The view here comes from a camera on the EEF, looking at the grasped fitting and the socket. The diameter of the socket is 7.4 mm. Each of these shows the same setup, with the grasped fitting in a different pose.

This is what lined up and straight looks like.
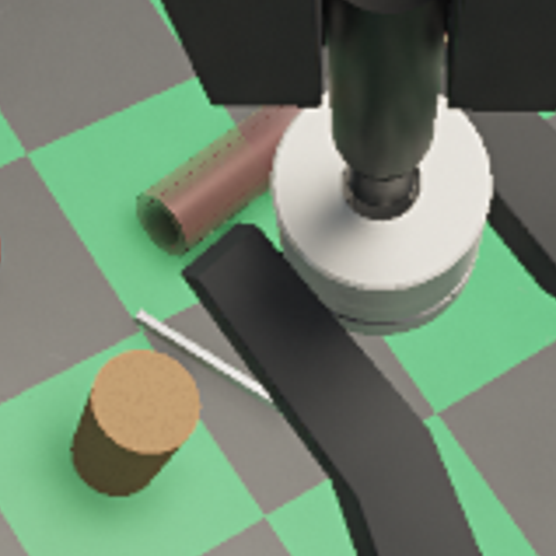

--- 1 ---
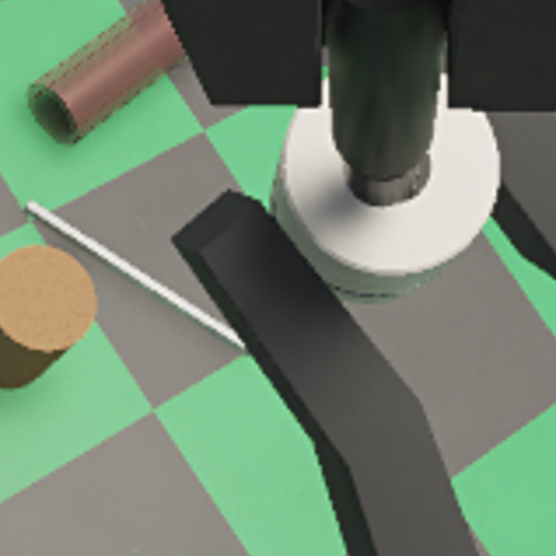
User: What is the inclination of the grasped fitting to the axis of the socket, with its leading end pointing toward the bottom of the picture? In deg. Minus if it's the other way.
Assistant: +5
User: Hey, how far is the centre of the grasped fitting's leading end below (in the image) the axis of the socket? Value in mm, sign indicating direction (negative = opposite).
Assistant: +1.4
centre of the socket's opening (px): (391,165)
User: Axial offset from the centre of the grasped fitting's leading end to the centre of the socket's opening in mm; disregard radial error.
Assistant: Unclear when looking along the axis: roughly 0 to 14 mm. A look from the side would settle it.

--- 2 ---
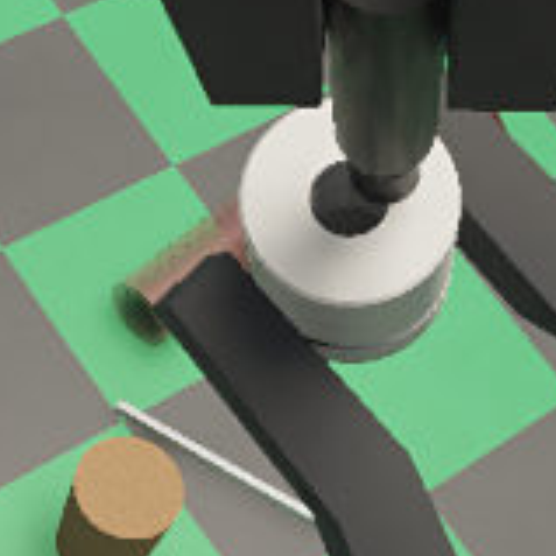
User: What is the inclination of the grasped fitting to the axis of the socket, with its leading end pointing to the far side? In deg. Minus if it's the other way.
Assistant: +4
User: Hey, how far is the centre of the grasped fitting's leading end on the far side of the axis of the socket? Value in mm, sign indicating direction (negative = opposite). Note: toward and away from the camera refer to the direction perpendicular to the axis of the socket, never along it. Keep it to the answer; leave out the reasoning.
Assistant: +1.7
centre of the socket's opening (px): (349,198)
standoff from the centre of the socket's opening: 2.4 mm

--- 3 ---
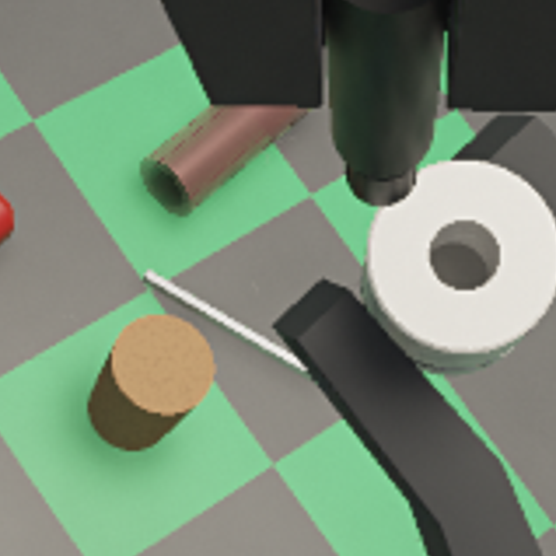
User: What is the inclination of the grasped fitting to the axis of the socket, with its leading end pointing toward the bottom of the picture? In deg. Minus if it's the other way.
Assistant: +4
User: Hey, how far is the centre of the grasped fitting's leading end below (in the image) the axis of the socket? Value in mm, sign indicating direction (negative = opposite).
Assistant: -3.2
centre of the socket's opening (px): (464,255)
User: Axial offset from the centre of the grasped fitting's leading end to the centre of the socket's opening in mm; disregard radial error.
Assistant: Unclear when looking along the axis: roughly 17 to 37 mm. A look from the side would settle it.

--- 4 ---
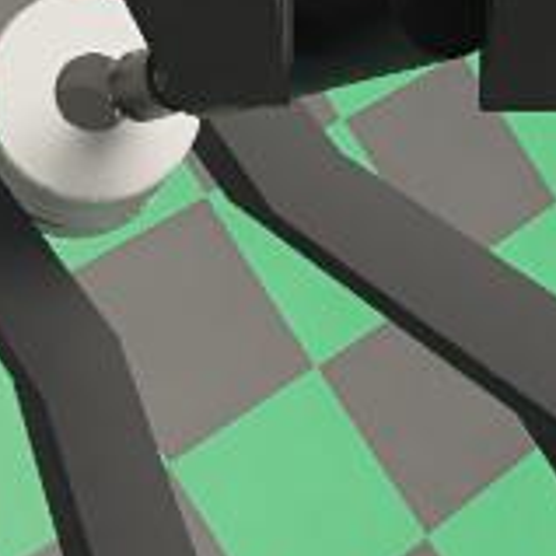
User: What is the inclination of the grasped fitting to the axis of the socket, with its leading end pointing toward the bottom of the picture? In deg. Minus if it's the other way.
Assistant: -5
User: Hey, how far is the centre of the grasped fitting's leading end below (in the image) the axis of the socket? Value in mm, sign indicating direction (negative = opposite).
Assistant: +0.5
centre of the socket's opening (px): (93,92)
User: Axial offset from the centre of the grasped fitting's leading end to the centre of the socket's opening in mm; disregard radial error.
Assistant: Unclear when looking along the axis: roughly 0 to 17 mm. A look from the side would settle it.
